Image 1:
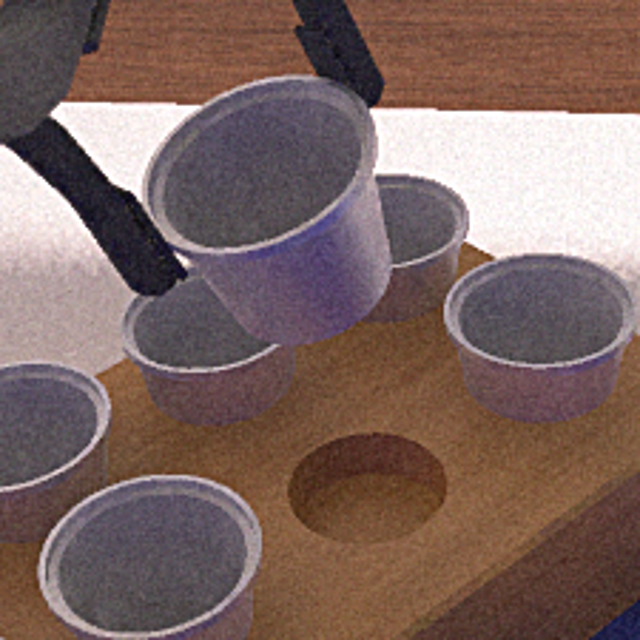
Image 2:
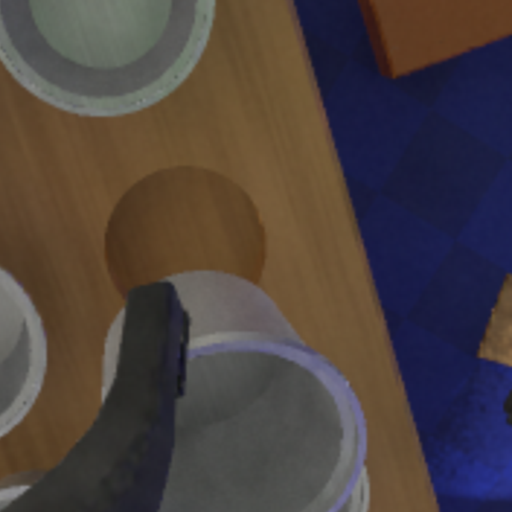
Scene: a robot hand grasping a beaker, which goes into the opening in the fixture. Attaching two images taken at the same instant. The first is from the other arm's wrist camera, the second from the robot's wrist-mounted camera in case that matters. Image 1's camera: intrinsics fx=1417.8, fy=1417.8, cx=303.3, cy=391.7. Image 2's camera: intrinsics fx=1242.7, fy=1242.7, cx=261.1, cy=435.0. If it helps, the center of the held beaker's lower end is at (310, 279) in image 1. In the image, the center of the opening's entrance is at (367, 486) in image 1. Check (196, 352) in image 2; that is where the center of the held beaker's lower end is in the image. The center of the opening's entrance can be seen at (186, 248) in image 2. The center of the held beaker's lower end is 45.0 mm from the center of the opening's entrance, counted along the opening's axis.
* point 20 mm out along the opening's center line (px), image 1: (358, 397)
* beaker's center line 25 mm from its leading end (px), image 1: (255, 161)
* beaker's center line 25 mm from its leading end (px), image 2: (230, 460)
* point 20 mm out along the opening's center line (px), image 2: (192, 274)
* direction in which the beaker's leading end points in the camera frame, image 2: [-0.20, -0.58, 0.79]
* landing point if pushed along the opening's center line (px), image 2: (181, 279)
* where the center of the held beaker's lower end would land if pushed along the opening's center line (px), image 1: (336, 493)
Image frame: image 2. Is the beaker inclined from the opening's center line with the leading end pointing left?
yes
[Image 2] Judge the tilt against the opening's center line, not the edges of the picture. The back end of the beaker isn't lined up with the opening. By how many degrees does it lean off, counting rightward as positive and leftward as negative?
+6°
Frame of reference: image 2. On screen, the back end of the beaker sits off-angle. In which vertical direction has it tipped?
Down
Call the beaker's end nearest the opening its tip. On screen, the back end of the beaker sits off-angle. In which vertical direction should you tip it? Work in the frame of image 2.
Up
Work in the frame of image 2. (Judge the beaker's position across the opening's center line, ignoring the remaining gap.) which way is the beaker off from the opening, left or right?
left
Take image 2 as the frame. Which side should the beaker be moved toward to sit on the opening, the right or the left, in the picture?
right
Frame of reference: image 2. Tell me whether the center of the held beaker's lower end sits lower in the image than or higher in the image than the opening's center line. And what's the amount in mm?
lower, 5.4 mm
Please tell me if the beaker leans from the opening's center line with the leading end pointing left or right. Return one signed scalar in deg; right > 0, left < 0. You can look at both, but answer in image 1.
+13
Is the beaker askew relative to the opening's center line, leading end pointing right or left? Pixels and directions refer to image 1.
right
